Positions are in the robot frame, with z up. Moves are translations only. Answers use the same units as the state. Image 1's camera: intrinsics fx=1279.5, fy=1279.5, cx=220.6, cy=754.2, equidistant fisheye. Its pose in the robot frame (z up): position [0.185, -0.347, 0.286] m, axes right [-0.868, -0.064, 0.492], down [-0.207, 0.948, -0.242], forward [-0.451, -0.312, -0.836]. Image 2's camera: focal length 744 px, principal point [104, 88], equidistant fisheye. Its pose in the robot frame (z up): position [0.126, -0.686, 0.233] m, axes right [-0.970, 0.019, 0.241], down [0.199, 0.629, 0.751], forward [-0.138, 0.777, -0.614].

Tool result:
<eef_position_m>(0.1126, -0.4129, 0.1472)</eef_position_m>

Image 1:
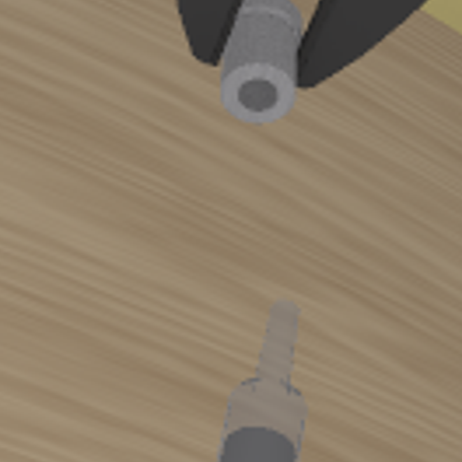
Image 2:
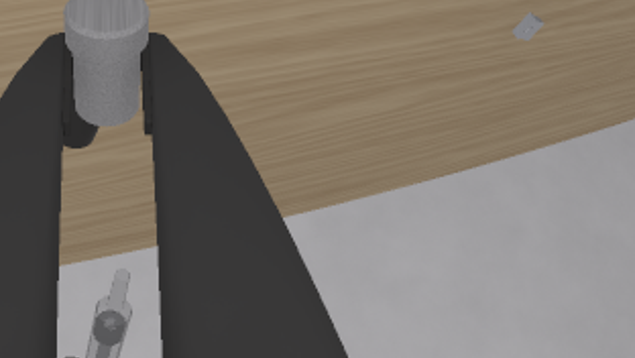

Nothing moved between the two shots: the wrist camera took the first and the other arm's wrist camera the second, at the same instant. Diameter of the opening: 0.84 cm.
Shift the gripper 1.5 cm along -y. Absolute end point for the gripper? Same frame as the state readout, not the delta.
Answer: (0.1126, -0.4279, 0.1472)
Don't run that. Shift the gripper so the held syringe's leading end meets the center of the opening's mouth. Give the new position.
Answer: (0.1128, -0.4791, 0.1327)
